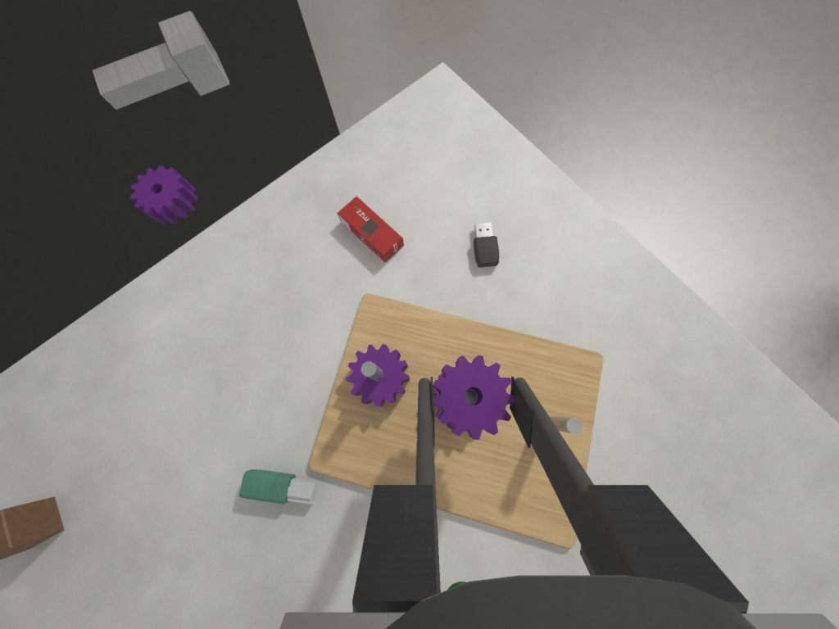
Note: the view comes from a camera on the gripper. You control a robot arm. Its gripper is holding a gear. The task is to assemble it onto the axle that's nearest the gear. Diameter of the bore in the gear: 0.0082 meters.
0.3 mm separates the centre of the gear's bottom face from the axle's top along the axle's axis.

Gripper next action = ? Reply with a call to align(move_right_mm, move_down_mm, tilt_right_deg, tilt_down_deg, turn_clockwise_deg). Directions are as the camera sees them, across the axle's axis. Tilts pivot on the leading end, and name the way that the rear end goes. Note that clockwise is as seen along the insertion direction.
align(0.0, -0.1, 0, 0, 0)
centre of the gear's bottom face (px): [469, 396]
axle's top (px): [469, 396]
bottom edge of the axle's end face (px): [469, 404]
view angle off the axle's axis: 7°
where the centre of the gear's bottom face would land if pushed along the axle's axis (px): [469, 396]
